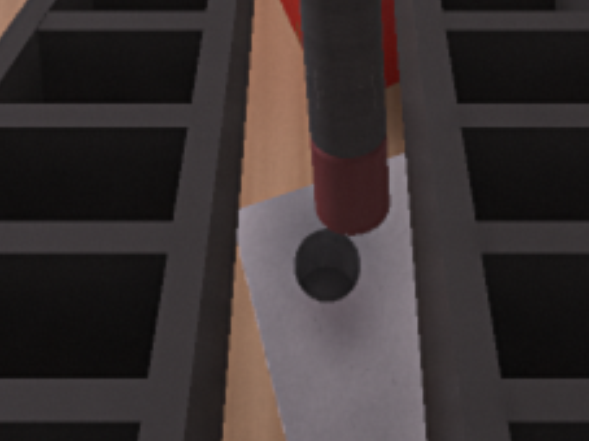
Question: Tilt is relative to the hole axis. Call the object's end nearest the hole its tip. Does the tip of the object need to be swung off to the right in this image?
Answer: No.
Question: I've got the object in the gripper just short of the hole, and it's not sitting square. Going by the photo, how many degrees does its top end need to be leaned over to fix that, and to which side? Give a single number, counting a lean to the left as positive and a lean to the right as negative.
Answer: -3°
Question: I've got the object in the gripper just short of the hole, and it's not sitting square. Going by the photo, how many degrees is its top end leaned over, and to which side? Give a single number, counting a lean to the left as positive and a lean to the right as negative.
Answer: 3°
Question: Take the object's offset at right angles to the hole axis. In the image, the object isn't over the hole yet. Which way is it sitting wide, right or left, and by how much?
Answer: Right, 3.3 mm
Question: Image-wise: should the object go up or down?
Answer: Up
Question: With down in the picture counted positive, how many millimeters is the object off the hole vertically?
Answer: 1.6 mm
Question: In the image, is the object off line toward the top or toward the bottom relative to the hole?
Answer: Toward the bottom
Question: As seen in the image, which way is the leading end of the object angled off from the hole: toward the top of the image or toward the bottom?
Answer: bottom
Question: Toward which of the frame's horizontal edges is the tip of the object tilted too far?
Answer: Toward the bottom edge
